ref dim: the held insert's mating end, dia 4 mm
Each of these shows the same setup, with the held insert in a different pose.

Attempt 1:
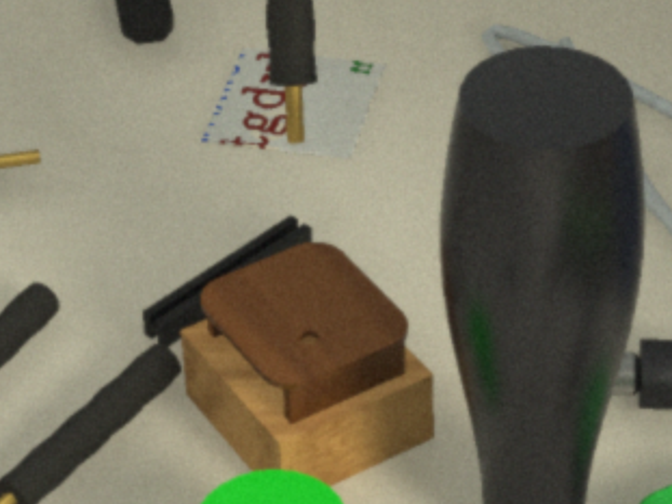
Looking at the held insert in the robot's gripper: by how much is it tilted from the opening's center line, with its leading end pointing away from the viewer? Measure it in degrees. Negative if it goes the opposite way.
-27.8

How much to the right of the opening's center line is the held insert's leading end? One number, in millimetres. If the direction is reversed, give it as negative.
-1

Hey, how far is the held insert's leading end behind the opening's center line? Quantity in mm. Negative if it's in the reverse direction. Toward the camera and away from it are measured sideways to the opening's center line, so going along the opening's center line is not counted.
0

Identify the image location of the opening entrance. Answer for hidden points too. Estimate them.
(309, 337)

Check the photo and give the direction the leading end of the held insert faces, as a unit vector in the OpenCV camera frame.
[0.04, 0.98, 0.17]

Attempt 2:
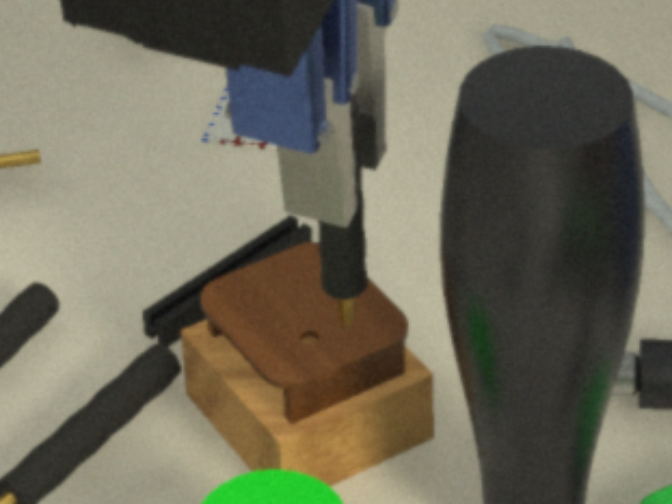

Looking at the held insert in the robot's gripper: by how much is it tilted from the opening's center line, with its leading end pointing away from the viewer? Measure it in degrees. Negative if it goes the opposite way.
8.5

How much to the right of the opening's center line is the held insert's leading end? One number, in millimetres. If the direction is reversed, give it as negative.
9

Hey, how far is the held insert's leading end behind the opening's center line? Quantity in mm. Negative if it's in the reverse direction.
-4

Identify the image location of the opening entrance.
(309, 337)

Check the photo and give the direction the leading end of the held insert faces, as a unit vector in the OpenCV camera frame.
[0.03, 0.69, 0.72]

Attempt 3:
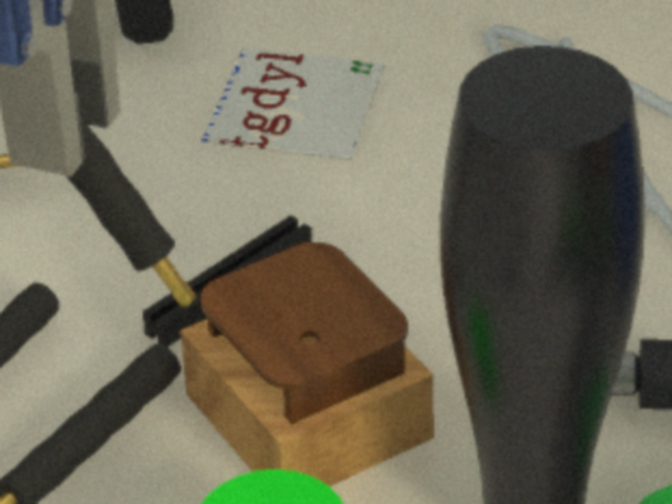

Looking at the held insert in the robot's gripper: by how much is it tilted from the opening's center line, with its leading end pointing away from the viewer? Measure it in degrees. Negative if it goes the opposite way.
-16.1

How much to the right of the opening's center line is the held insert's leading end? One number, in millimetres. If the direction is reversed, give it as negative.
-27

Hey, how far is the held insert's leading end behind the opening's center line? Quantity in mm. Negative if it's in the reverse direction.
-18

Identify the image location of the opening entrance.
(309, 337)

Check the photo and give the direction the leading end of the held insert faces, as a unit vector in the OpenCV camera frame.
[0.53, 0.78, 0.34]

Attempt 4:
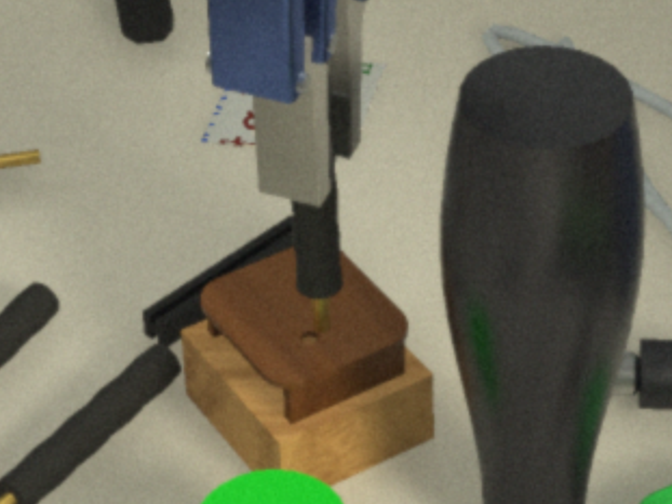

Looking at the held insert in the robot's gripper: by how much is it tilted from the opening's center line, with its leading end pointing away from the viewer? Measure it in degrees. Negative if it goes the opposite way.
-0.7

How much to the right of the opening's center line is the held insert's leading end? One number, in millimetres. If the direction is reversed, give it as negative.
3

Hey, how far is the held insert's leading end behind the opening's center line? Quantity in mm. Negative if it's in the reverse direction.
-3

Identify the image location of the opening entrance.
(309, 337)

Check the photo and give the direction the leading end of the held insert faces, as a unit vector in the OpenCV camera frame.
[0.03, 0.80, 0.60]

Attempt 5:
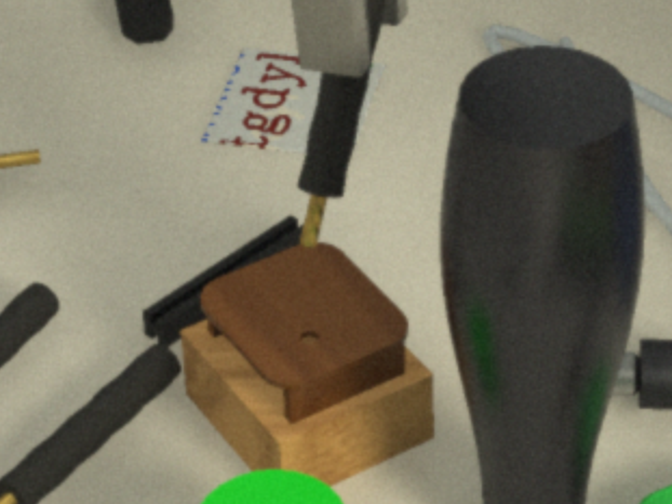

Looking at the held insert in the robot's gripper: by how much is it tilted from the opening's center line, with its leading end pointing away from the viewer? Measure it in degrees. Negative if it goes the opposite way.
-21.0

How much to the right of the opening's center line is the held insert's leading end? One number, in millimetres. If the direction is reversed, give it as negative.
1

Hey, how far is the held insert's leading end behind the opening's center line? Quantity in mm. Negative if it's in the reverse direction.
-1

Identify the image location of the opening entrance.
(309, 337)

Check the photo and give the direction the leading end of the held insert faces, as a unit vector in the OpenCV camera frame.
[-0.21, 0.94, 0.27]

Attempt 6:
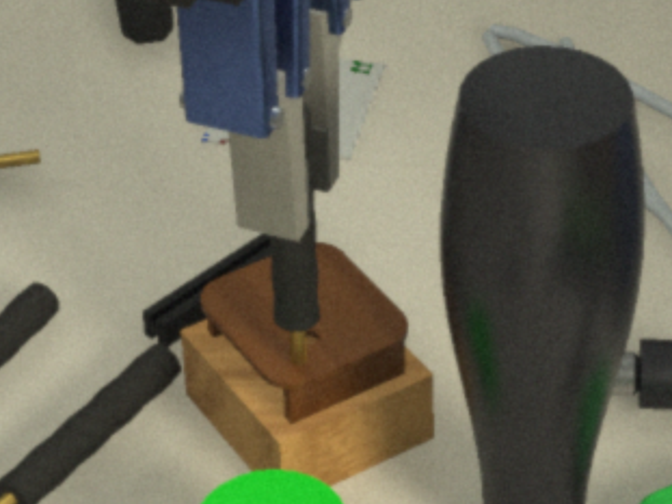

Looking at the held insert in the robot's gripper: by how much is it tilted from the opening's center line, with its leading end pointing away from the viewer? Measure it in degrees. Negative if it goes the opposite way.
0.0

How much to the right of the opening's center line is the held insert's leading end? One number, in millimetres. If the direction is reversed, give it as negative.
-3

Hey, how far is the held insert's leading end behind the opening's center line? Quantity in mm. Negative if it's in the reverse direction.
-9

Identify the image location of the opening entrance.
(309, 337)

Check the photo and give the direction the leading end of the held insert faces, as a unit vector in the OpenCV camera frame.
[0.02, 0.79, 0.61]

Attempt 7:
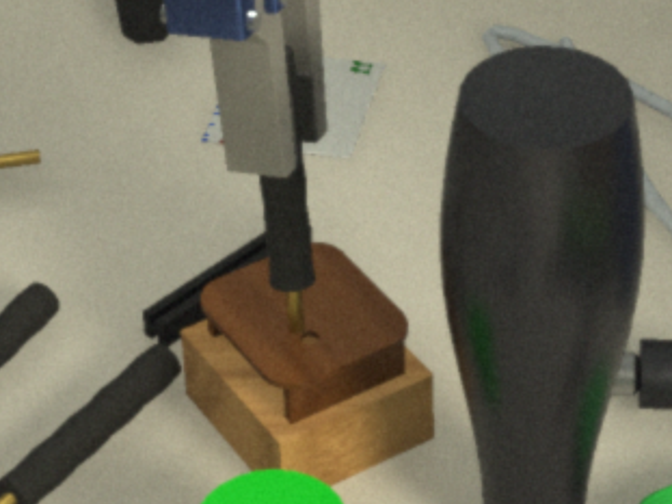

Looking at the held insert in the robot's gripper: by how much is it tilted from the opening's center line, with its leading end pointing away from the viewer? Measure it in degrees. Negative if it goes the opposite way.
-11.7

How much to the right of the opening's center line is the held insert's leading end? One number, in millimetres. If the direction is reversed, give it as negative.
-3

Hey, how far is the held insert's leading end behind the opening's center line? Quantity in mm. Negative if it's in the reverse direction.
1

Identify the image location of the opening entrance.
(309, 337)

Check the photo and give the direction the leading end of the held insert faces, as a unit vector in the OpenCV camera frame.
[0.07, 0.90, 0.44]

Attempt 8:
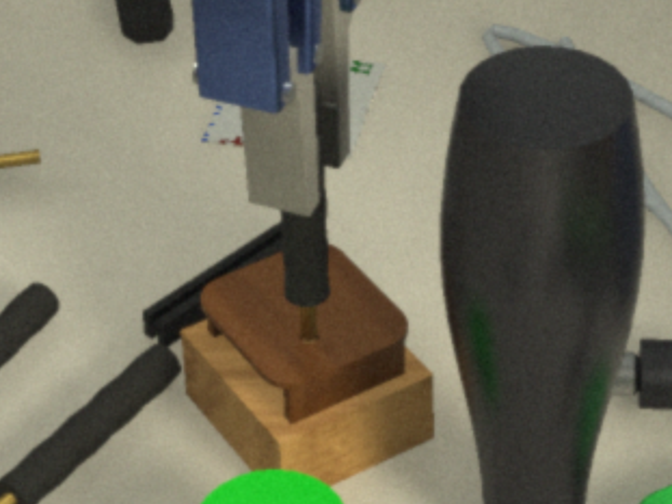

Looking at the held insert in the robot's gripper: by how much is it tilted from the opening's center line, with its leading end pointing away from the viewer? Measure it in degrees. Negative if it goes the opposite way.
0.0

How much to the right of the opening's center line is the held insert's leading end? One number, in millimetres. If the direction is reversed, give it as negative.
0

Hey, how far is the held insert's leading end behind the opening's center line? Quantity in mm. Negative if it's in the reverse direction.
0

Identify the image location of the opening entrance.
(309, 337)

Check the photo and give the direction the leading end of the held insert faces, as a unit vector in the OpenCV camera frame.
[0.02, 0.79, 0.61]
